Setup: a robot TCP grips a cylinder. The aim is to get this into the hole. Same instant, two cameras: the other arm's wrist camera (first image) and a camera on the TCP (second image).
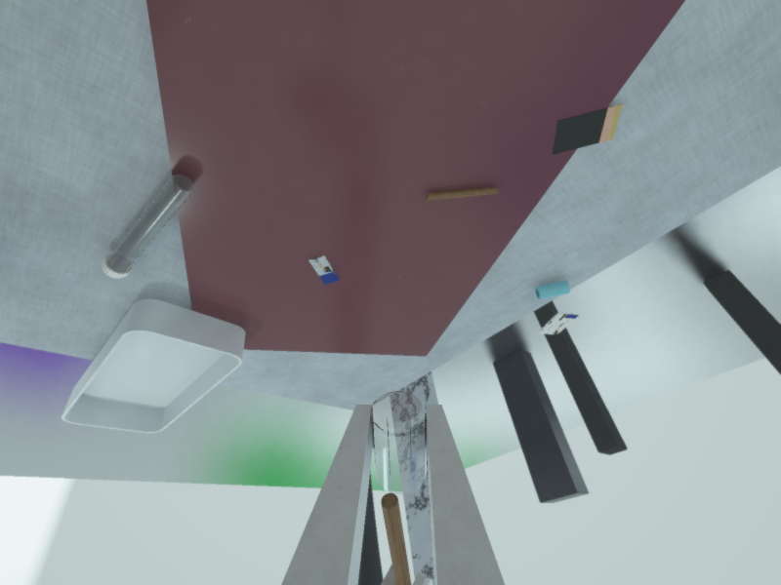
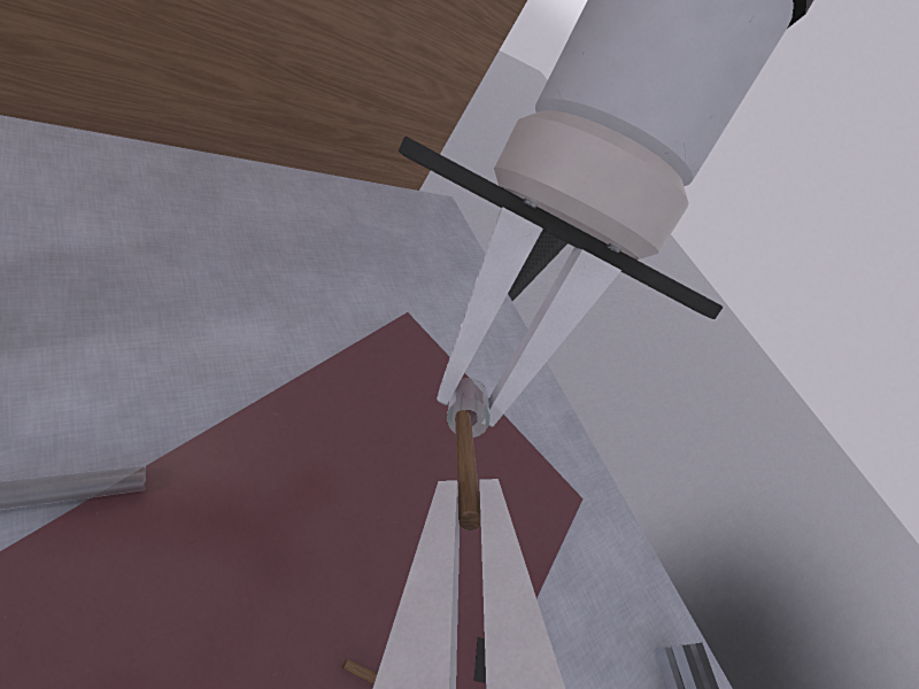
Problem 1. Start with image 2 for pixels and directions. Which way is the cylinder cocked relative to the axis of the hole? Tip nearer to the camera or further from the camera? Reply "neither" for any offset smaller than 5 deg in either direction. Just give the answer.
neither

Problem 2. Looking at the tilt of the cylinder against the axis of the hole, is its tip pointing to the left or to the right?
Left

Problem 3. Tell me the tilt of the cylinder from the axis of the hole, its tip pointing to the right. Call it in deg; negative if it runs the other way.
-3.3

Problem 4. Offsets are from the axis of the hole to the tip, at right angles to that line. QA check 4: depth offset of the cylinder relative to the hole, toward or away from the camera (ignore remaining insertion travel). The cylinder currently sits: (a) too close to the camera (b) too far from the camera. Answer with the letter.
a
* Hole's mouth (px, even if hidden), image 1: (400, 471)
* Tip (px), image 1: (389, 500)
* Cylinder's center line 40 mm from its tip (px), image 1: (402, 575)
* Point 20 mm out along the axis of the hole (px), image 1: (402, 515)
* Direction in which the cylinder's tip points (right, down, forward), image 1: [-0.11, -0.91, -0.39]
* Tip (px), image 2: (462, 416)
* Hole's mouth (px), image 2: (468, 418)
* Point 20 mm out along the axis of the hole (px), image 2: (467, 442)
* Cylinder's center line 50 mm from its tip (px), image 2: (469, 506)
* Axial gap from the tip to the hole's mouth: 9 mm
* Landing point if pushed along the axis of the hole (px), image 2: (463, 407)
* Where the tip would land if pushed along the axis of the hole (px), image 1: (388, 479)
